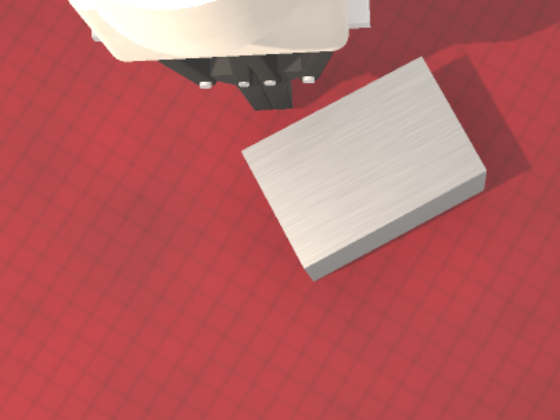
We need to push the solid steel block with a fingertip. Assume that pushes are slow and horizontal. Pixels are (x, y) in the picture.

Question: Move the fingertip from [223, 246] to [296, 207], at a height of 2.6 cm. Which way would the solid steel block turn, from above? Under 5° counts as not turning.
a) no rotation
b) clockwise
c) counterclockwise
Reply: a
